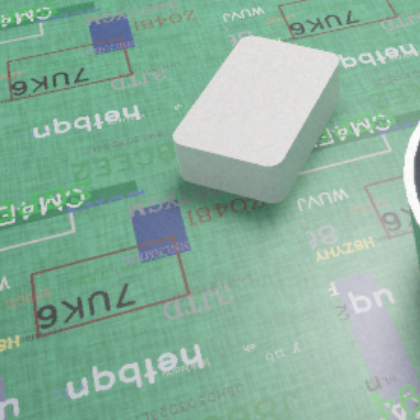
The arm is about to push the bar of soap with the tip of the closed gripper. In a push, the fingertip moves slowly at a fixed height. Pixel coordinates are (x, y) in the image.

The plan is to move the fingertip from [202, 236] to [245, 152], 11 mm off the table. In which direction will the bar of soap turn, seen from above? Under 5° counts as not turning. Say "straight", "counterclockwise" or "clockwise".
straight

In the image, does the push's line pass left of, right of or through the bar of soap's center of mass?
Through it

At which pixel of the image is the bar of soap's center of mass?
[261, 114]

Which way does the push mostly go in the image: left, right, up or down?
up
